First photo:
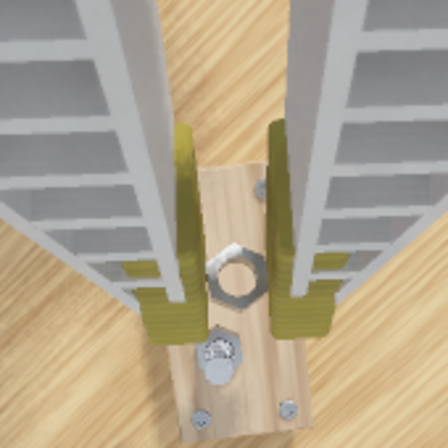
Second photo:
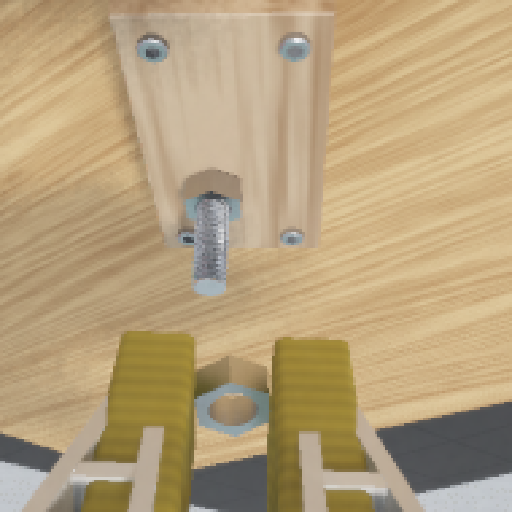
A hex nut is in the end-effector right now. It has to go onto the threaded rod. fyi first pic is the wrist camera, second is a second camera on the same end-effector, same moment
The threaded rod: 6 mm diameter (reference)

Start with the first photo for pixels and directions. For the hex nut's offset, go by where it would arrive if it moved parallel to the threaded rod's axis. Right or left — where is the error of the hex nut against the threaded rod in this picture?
Right

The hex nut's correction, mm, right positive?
-3.9 mm

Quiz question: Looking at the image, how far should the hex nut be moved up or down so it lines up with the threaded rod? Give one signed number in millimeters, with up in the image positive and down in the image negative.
-22.8 mm

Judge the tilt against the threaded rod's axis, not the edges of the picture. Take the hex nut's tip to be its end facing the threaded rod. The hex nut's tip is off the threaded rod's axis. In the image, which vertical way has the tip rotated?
Down

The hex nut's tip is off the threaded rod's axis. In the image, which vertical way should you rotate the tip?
Up
